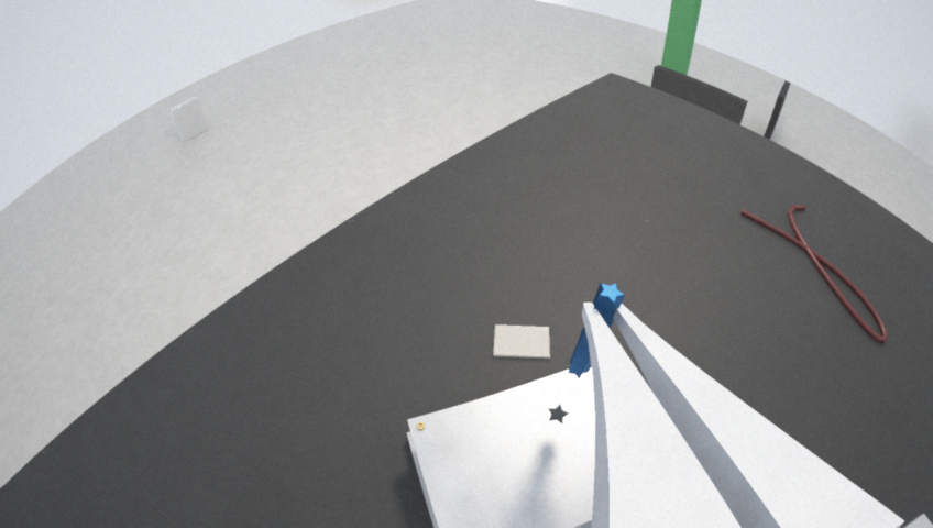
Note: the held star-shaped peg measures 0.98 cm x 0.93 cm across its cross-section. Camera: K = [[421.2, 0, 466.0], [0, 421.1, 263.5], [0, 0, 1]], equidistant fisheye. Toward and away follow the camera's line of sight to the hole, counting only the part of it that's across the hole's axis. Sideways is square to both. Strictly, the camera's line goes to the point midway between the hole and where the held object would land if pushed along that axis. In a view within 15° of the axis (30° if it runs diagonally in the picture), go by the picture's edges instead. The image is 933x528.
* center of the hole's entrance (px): [557, 413]
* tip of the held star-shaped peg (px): [577, 369]
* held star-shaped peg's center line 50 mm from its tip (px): [609, 296]
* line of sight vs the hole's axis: 24 degrees
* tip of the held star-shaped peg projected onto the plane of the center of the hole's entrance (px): [565, 401]
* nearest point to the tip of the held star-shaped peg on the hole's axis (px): [569, 383]
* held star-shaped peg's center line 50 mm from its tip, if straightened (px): [602, 299]

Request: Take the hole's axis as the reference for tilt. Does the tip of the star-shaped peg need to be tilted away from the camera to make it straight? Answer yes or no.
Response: yes

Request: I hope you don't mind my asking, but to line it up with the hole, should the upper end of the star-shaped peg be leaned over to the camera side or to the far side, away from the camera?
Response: Camera side

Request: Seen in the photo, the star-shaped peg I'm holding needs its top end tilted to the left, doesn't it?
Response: Yes

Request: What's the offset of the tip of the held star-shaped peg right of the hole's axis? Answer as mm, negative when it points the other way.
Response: 1

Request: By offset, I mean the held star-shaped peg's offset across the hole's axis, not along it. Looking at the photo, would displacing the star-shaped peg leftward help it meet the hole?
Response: Yes

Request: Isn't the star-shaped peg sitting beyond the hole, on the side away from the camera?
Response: Yes

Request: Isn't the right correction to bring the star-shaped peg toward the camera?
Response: Yes

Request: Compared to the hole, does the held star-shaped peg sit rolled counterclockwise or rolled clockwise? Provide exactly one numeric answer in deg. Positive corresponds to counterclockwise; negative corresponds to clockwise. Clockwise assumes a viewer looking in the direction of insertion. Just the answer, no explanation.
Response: -17

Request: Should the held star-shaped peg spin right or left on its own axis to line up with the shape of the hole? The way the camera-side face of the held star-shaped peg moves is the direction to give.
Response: right
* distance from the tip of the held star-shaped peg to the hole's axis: 8 mm
